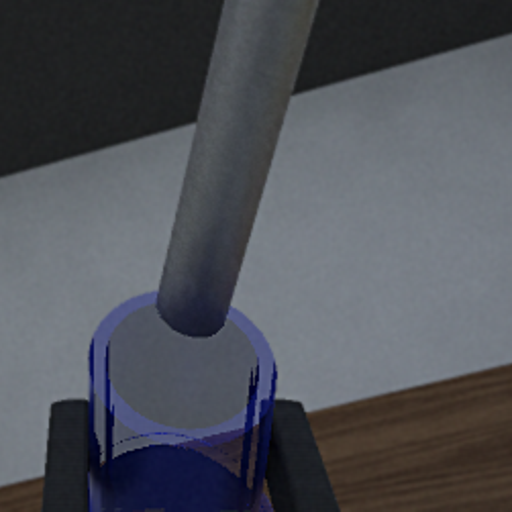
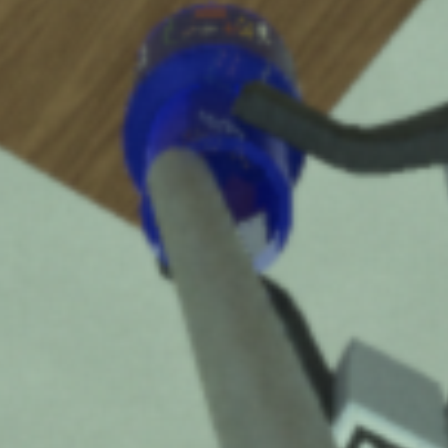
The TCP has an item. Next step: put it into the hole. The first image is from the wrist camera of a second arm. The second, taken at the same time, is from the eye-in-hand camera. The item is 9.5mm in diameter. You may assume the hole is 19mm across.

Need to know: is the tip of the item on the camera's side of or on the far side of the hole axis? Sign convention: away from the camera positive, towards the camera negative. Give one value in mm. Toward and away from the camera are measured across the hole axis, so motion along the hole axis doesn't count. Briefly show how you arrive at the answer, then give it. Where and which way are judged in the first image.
The first image: tip at (191, 307), hole at (181, 358)
The second image: tip at (178, 179), hole at (217, 211)
Let g be the gap along the axis, d the offset away from the first image's camera, and s the offset to the right in the first image
s ≈ 0.8 mm
In the first image it looks 6.2 mm out along the axis: 0.67 g + 0.74 d = 6.2
In the second image it looks -4.7 mm out along the axis: 0.34 g - 0.56 d - 0.75 s = -4.7
Solving: g = 0.7 mm, d = 7.7 mm
Final answer: 7.7
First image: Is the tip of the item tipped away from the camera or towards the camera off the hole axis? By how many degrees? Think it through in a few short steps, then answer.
If it were straight, the item would be seen about 46° from end-on
It's seen about 45° from end-on
Its back end leans 46 - 45 = 1° towards the camera, so its tip points away from the camera
Final answer: 1° away
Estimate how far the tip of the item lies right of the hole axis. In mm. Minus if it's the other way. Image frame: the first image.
0.8
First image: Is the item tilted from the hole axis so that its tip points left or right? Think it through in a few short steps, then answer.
Tip at (191, 307)
30 mm back along its center line: (239, 119)
If it were straight, that would be at (203, 111)
The difference has a component of 36.6 px right
At about 8.67 px/mm, that's 36.6 / 8.67 = 4.2 mm
Its back end leans asin(4.2 / 30) = 8° that way, so its tip points left
Final answer: Left
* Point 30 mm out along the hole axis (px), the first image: (193, 151)
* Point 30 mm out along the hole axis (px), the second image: (218, 292)
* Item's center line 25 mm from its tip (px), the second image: (194, 223)
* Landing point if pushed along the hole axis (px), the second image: (178, 177)
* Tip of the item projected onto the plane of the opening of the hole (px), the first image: (190, 312)
